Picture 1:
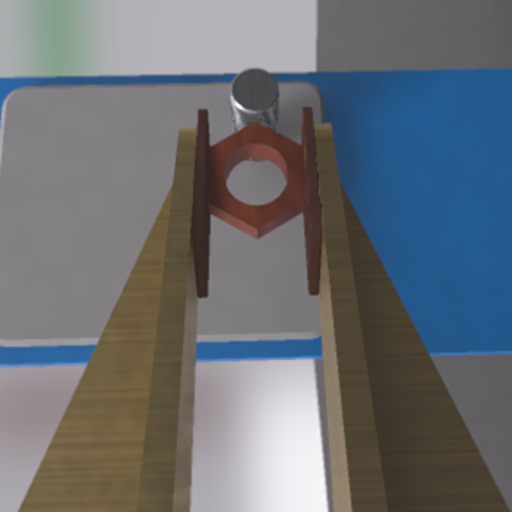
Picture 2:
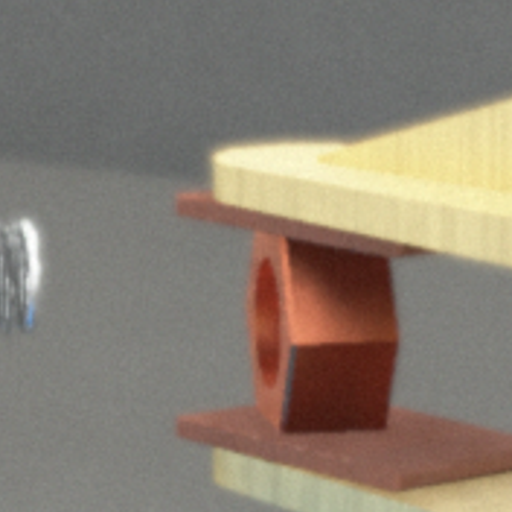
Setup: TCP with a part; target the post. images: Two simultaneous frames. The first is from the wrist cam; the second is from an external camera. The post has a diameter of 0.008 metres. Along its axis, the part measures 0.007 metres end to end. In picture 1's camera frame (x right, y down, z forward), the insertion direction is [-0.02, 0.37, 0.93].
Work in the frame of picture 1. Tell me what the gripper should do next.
Shift the part 19 mm to the far side. Then guide it straight on.
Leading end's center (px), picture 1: (256, 187)
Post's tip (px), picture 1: (254, 89)
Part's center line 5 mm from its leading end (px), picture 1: (256, 177)
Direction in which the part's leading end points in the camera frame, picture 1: [-0.02, 0.37, 0.93]
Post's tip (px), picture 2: (31, 278)
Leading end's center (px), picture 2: (267, 323)
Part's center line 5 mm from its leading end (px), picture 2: (345, 320)
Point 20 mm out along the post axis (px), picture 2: (327, 270)
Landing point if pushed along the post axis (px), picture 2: (76, 328)
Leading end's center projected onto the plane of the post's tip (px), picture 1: (256, 207)
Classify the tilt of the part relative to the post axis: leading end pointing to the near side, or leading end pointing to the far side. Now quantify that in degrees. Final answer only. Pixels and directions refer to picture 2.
0°
